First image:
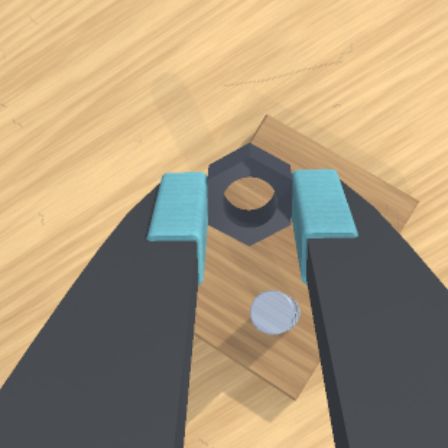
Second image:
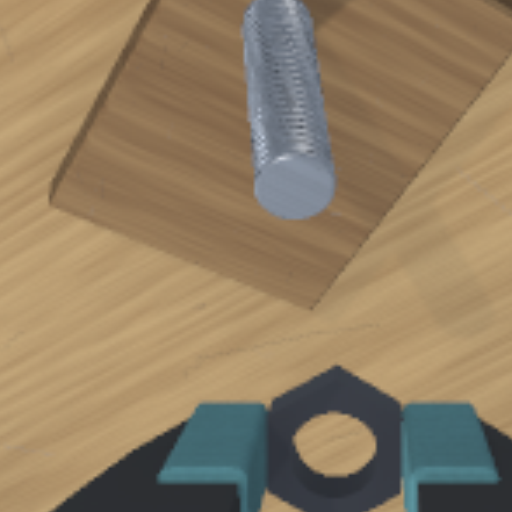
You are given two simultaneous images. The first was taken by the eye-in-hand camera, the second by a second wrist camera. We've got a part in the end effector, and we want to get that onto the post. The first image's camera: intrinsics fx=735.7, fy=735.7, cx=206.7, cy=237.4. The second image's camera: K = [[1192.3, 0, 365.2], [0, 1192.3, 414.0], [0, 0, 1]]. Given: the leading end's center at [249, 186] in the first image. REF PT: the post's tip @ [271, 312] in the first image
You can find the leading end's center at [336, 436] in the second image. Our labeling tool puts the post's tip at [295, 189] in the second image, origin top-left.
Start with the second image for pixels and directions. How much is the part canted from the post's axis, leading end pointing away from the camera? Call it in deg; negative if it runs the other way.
+32.7
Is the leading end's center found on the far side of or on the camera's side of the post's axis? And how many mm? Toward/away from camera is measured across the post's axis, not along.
Far side, 25 mm
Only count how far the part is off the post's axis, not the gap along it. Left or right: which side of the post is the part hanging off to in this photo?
right
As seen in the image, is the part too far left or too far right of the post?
Too far right
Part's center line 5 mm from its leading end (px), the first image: [249, 195]
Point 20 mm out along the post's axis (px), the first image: [264, 311]
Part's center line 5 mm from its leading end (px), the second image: [335, 447]
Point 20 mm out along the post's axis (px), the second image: [308, 300]
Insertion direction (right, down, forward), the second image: [-0.11, -0.73, 0.68]
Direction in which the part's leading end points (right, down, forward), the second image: [0.00, -0.26, 0.97]
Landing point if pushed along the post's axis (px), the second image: [324, 339]
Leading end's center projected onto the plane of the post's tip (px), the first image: [257, 199]
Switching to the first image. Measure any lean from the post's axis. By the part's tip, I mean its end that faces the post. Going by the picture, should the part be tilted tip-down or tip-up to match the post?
tip-down
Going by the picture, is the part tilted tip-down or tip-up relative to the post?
tip-up
